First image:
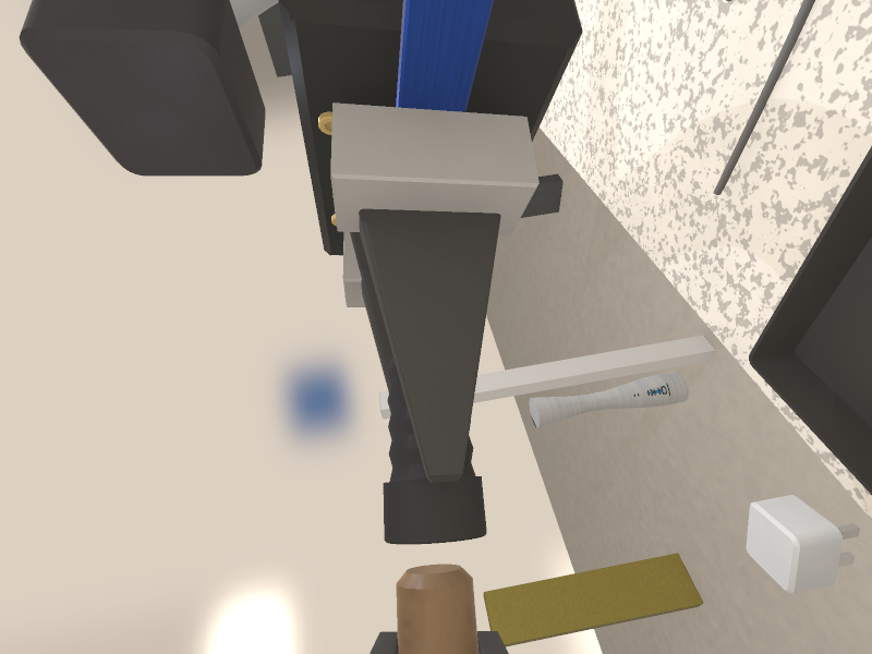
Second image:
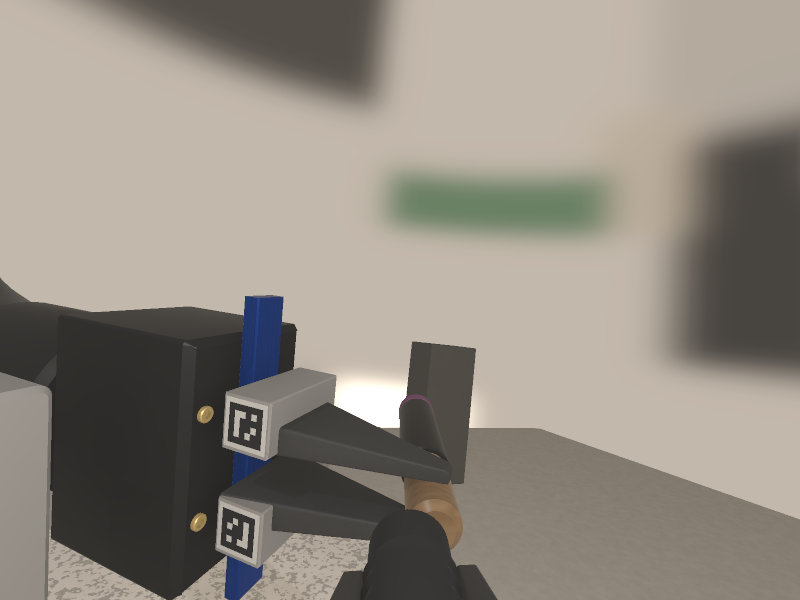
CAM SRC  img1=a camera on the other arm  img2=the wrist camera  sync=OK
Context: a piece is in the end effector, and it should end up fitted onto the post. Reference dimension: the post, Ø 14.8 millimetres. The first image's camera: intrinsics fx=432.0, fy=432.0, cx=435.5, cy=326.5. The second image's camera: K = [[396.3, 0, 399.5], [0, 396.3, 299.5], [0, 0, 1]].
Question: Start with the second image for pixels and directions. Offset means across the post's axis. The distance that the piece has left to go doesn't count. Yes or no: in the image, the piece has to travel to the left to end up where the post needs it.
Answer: No
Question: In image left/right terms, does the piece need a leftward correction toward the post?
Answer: No
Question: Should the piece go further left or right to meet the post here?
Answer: right
